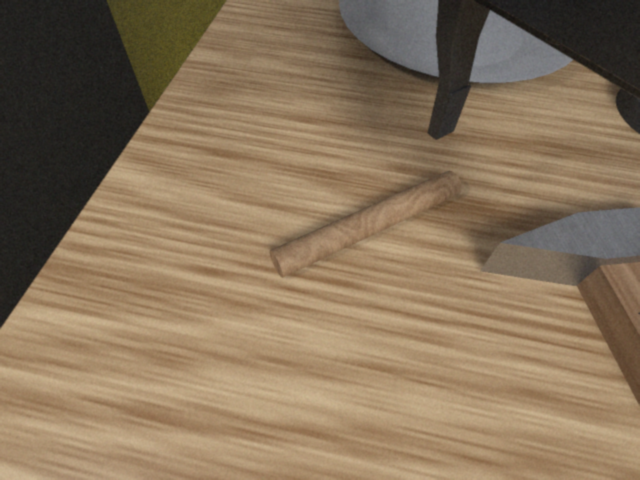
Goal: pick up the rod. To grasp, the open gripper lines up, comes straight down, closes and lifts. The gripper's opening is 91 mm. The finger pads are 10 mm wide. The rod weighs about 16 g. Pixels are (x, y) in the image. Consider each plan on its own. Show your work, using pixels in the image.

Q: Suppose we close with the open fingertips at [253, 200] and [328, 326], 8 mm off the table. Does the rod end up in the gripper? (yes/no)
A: Way in: clear.
The fingers overlap it by 8 mm from their tips.
Width at the pads: 15 mm
Once gripped, the pads press on it about 5° from head-on.
Weight: about 16 g
Center of mass: [370, 220], 54 mm horizontally from the middle of where it's gripped
The pads can hold that.
Answer: yes

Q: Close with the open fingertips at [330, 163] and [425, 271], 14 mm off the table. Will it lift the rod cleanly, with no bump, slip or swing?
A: Way in: clear.
The fingers overlap it by 3 mm from their tips.
They meet a corner or a slope.
That's too steep for friction to hold.
Answer: No.

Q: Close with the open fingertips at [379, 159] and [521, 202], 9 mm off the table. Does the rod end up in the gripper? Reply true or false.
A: Way in: clear.
The fingers overlap it by 8 mm from their tips.
They meet a corner or a slope.
That's too steep for friction to hold.
Answer: false

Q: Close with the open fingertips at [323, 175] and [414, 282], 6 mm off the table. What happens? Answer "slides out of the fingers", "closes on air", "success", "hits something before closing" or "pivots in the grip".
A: Way in: clear.
The fingers overlap it by 11 mm from their tips.
Width at the pads: 16 mm
Once gripped, the pads press on it head-on.
Weight: about 16 g
Center of mass: [370, 220], 3 mm horizontally from the middle of where it's gripped
The pads can hold that.
Answer: success

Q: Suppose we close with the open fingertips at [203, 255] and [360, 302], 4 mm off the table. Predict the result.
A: Way in: clear.
The fingers overlap it by 13 mm from their tips.
They meet a corner or a slope.
That's too steep for friction to hold.
Answer: It slips out as the fingers close.

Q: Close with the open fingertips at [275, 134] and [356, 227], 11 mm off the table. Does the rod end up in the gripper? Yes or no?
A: Way in: a finger hits the rod at [364, 219].
Answer: No

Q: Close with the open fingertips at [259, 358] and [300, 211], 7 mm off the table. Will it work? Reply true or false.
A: Way in: clear.
The fingers overlap it by 10 mm from their tips.
They meet a corner or a slope.
That's too steep for friction to hold.
Answer: false

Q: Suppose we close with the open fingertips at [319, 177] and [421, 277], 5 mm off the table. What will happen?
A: Way in: clear.
The fingers overlap it by 12 mm from their tips.
Width at the pads: 17 mm
Once gripped, the pads press on it about 5° from head-on.
Weight: about 16 g
Center of mass: [370, 220], 1 mm horizontally from the middle of where it's gripped
The pads can hold that.
Answer: It's held firmly, and lifts cleanly.
